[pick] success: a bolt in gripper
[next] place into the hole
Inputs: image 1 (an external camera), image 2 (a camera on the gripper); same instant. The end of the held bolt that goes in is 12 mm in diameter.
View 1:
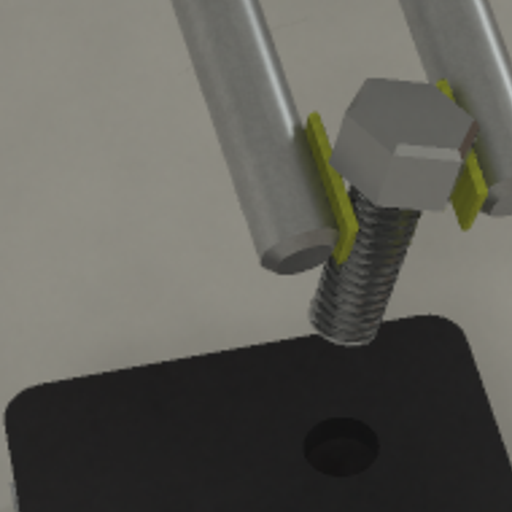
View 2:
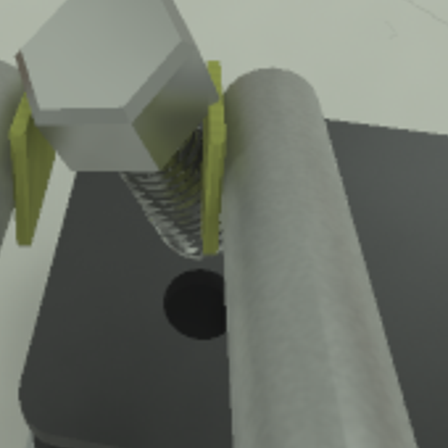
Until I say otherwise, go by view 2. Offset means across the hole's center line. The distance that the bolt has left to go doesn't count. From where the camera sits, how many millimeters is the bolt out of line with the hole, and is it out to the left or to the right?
1 mm, to the left
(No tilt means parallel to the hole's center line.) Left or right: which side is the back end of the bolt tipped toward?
Left
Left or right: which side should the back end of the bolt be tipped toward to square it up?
Right
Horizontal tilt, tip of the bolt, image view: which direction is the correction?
Left
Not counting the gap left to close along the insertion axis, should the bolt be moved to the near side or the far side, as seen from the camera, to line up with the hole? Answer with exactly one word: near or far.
far
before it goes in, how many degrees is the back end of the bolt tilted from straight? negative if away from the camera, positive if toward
+4°
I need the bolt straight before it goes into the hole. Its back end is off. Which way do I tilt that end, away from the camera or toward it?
Away from the camera.
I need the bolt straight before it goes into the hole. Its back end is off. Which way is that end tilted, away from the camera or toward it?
Toward the camera.
